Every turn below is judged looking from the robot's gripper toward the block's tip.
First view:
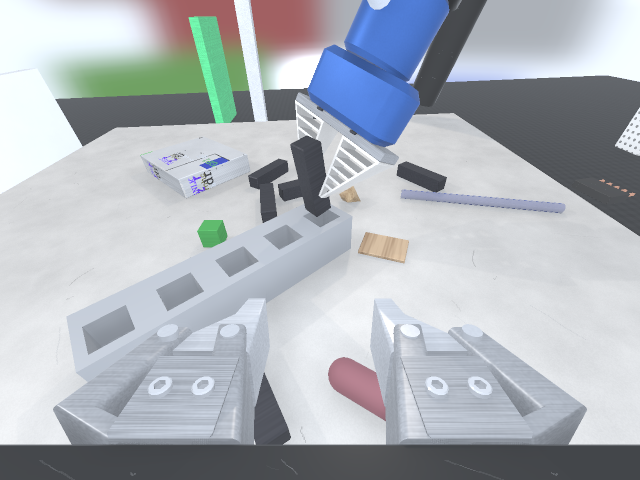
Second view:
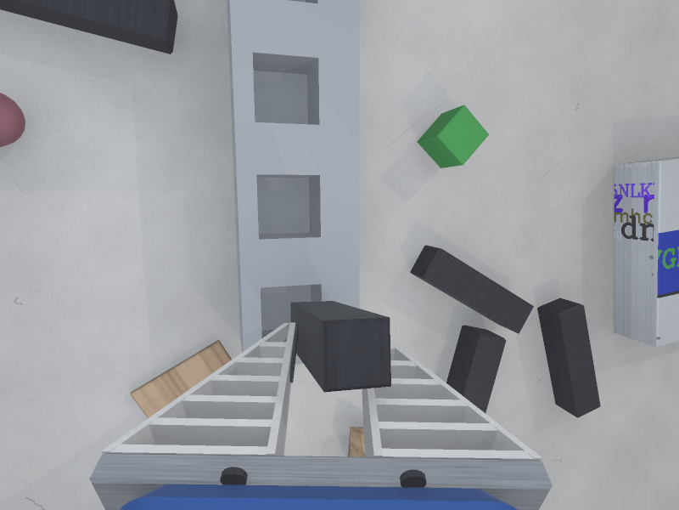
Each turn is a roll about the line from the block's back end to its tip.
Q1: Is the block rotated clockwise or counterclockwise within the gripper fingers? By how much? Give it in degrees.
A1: 3 degrees counterclockwise
